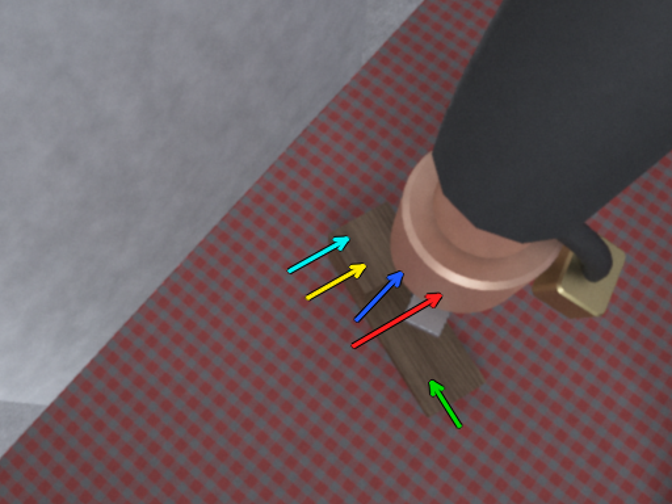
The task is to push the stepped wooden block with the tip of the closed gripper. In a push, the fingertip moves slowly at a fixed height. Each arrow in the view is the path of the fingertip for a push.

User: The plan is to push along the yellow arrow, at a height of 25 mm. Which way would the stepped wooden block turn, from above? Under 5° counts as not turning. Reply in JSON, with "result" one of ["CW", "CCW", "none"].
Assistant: {"result": "CW"}
